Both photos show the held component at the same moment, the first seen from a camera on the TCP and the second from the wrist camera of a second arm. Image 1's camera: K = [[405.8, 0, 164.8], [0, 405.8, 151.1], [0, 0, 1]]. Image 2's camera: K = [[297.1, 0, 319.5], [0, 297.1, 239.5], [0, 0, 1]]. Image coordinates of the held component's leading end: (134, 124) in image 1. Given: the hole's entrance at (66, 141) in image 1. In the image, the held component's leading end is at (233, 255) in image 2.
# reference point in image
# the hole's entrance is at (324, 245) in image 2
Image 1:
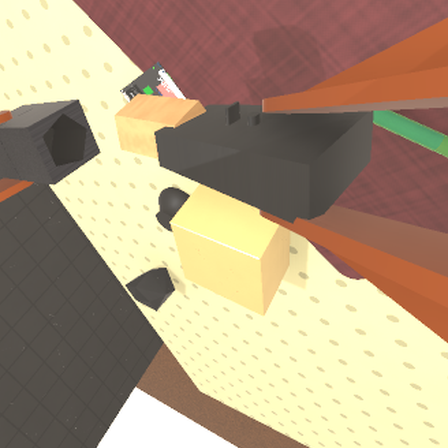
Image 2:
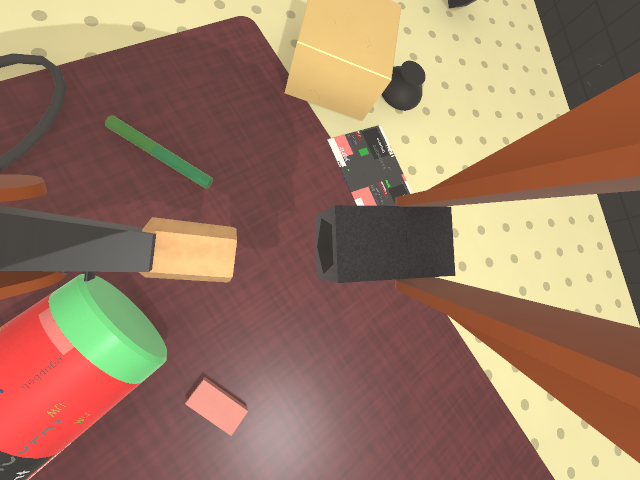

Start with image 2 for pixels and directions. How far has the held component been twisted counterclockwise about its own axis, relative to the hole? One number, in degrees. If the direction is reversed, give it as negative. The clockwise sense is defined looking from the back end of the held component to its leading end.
-6
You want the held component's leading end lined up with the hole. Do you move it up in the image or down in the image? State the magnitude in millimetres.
Up, 2.1 mm
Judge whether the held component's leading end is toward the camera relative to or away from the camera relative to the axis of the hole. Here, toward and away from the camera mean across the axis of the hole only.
Away
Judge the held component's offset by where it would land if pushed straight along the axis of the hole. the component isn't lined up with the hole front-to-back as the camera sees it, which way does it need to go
forward, toward the camera
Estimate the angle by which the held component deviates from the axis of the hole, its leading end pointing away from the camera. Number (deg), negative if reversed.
4
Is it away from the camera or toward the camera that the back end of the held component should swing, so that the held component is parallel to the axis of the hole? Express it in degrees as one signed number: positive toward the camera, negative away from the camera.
-4
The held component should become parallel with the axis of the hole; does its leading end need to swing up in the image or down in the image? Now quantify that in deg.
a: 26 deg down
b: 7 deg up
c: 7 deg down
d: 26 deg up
b
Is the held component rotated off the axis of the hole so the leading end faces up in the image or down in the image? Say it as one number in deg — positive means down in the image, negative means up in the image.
7
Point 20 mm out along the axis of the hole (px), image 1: (109, 141)
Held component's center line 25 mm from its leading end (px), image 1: (206, 137)
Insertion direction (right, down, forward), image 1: [-0.75, -0.02, 0.66]
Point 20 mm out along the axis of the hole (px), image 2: (251, 247)
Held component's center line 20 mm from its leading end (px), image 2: (153, 248)
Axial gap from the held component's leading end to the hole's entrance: 24.7 mm
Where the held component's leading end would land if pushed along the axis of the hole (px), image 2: (318, 253)
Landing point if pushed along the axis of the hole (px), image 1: (80, 125)
